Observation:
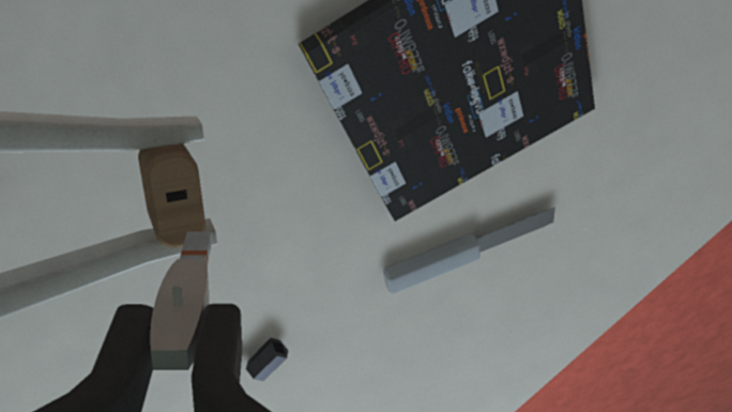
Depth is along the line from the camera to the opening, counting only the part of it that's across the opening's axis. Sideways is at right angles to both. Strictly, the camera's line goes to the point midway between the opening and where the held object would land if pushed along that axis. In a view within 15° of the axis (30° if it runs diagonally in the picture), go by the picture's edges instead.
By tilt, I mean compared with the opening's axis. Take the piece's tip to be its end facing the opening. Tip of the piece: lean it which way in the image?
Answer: Left

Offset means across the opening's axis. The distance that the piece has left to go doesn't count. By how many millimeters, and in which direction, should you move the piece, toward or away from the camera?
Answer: 1.6 mm away from the camera

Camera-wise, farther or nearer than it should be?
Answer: Nearer
